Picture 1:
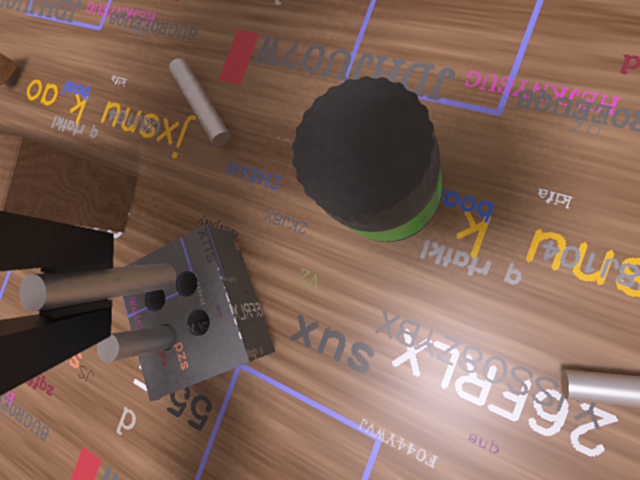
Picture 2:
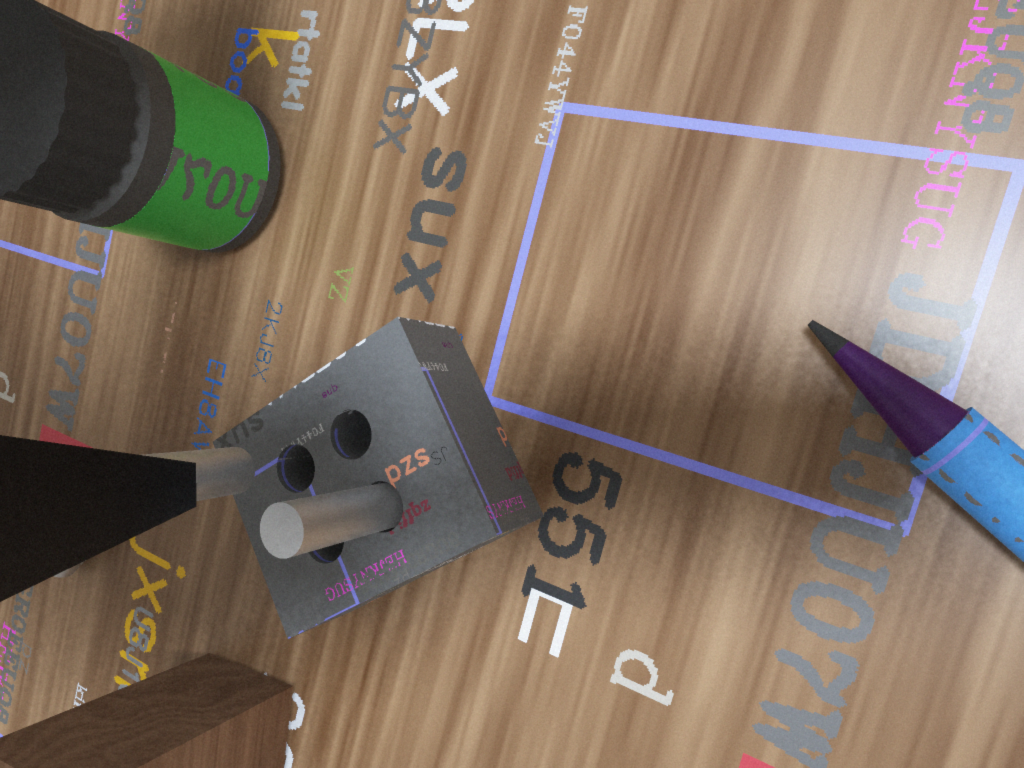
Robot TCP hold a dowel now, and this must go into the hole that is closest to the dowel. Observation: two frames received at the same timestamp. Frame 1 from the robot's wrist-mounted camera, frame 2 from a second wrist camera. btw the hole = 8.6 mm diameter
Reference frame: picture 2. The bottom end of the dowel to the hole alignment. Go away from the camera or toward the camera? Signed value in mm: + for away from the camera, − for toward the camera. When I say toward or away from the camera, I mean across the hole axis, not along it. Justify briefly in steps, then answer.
Picture 2: leading end at (235, 470), hole at (295, 468)
Picture 1: leading end at (165, 275), hole at (186, 283)
Let g be the gap along the axis, d the offset away from picture 2's camera, and s the offset downward in picture 2
s ≈ -0.9 mm
In picture 2 it looks 9.3 mm out along the axis: 0.66 g + 0.75 d = 9.3
In picture 1 it looks -2.4 mm across the axis (down is positive): -1.0 d + 0.05 s = -2.4
Solving: g = 11.4 mm, d = 2.4 mm
Answer: -2.4
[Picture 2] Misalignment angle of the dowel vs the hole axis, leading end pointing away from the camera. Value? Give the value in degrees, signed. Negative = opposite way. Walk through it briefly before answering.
If it were straight, the dowel would be seen about 46° from end-on
It's seen about 40° from end-on
Its tail end leans 46 - 40 = 6° toward the camera, so its leading end points away from the camera
Answer: 6
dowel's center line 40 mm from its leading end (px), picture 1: (33, 292)
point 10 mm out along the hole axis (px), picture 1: (166, 283)
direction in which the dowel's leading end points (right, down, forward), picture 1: [0.31, 0.01, 0.95]
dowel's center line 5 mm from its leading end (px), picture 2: (213, 473)
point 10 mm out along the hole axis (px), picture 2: (253, 473)
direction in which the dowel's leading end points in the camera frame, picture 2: [0.31, 0.01, 0.95]
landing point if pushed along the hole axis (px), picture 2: (284, 464)
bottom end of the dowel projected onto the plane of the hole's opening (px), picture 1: (189, 276)
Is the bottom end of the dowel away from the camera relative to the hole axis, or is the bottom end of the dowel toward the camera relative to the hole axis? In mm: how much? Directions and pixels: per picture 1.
toward, 0.8 mm
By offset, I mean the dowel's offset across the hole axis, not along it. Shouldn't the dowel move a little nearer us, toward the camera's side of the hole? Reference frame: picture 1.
No
